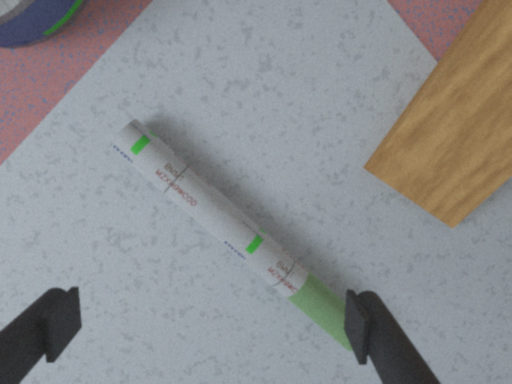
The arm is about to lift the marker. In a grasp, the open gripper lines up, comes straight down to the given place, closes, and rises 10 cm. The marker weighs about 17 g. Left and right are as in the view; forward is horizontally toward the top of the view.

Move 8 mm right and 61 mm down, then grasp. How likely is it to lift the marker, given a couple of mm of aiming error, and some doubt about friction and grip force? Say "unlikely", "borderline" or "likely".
borderline

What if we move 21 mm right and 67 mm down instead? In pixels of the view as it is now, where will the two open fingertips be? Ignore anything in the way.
(190, 235) and (356, 237)

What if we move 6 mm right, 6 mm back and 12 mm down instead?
(115, 305) and (352, 307)

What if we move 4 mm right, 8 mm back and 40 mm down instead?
(137, 276) and (330, 278)

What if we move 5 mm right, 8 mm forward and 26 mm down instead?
(125, 250) and (342, 252)
